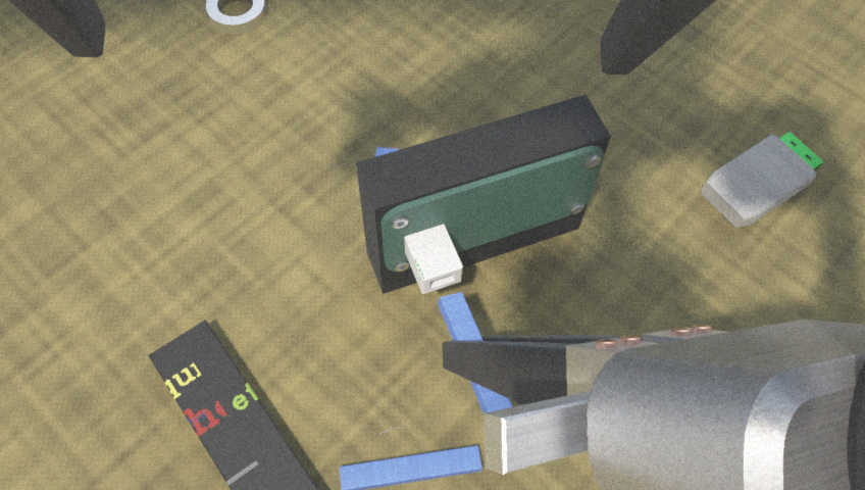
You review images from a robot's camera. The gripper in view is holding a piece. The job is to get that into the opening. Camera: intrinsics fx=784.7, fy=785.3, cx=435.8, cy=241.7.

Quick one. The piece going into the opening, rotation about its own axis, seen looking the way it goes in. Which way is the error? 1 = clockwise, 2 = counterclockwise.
1

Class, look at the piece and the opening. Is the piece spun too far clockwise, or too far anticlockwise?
clockwise

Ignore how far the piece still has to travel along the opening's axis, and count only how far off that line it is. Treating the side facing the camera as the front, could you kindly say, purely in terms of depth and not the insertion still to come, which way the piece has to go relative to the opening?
Toward the back

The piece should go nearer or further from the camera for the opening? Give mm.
Further, 3.4 mm.

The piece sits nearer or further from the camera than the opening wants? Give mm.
Nearer, 3.4 mm.

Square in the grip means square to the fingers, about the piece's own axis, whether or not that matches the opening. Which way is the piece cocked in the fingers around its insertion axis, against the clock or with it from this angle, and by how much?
Against the clock, 16°

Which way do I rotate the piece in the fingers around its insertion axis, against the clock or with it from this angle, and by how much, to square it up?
With the clock, 16°
